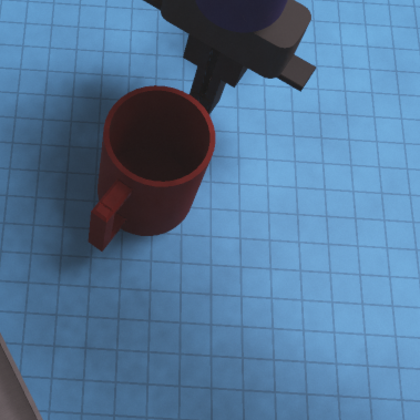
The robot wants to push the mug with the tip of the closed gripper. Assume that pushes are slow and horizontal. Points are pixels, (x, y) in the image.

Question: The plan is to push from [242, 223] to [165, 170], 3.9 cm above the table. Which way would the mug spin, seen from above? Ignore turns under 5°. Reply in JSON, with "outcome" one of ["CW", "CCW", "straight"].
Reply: {"outcome": "CCW"}
